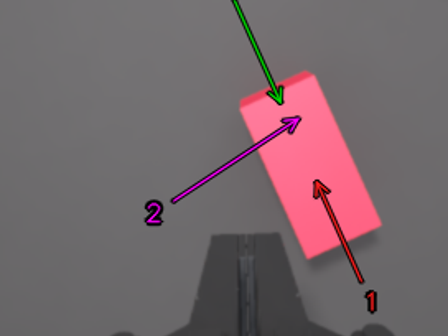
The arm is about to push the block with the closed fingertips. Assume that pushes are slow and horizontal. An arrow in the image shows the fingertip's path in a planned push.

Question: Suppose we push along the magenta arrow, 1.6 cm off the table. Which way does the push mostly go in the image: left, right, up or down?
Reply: right

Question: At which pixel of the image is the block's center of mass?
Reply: (306, 158)

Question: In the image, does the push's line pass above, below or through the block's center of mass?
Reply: Above it

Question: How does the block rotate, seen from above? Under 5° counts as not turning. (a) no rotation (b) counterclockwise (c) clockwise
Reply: c
